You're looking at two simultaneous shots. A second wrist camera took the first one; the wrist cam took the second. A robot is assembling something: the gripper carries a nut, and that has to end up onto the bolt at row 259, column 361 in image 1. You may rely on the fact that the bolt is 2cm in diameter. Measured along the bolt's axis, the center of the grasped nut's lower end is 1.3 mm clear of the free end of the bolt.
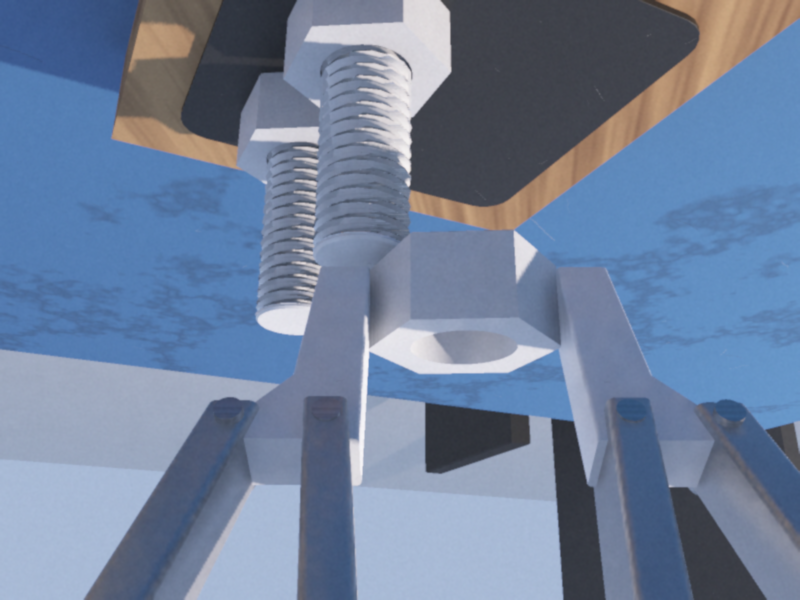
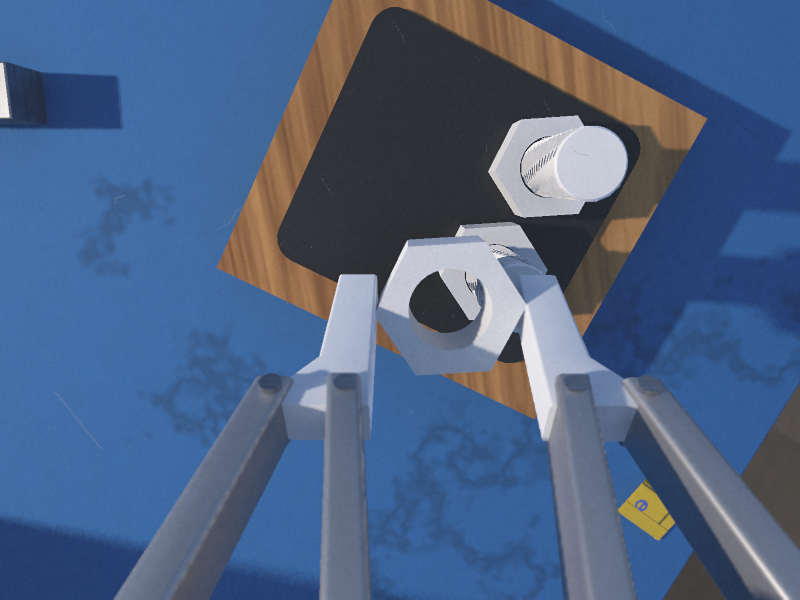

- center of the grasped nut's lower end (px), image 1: (461, 267)
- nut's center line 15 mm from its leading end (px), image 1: (463, 338)
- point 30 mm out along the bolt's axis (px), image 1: (357, 407)
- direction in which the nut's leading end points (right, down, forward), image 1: [0.01, -0.93, 0.38]
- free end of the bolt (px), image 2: (518, 298)
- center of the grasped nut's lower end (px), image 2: (445, 296)
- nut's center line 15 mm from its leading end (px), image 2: (449, 308)
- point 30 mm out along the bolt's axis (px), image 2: (543, 325)
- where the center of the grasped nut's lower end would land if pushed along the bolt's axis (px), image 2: (445, 295)
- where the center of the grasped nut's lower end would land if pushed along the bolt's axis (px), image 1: (461, 261)

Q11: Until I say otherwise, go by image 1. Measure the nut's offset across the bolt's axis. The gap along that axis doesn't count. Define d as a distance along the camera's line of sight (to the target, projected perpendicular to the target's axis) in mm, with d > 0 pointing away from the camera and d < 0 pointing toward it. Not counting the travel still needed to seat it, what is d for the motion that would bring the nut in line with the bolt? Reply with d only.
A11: -0.9

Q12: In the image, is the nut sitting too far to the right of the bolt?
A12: Yes

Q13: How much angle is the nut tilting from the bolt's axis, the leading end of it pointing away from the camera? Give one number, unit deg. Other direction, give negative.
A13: 0

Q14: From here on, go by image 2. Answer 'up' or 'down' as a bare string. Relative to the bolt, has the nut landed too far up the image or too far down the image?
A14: up

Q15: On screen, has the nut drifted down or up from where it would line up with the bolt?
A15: Up

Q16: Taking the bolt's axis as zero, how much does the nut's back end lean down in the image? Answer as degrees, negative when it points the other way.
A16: 0
